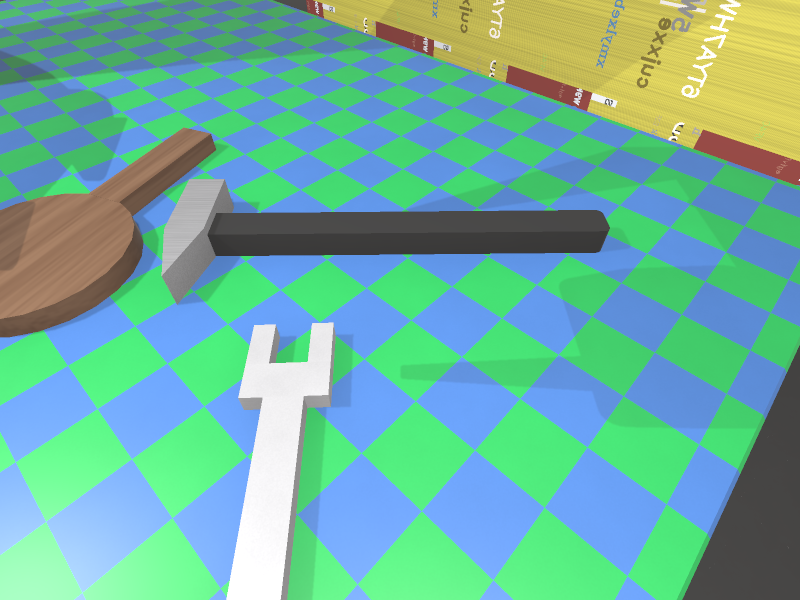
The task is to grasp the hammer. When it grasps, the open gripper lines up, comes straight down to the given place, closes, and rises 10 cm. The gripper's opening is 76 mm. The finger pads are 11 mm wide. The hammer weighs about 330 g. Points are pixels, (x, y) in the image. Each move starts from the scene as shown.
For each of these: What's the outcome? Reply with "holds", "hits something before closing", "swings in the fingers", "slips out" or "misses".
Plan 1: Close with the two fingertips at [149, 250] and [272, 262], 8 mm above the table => holds
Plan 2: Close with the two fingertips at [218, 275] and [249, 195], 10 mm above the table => holds
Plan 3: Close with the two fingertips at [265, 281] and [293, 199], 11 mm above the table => holds
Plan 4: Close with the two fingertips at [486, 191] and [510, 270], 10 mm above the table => swings in the fingers
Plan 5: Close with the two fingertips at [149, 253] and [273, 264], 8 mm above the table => holds
